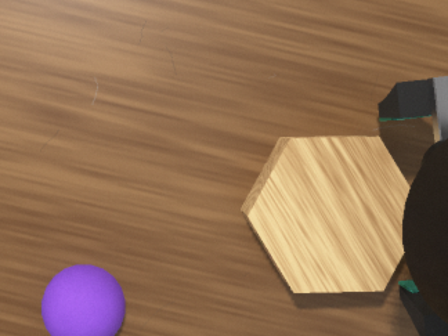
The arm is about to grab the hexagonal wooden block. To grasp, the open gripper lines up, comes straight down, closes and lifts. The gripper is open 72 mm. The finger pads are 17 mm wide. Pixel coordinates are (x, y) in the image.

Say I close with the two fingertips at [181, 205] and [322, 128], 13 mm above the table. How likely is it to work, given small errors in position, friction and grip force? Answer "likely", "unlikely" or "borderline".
unlikely
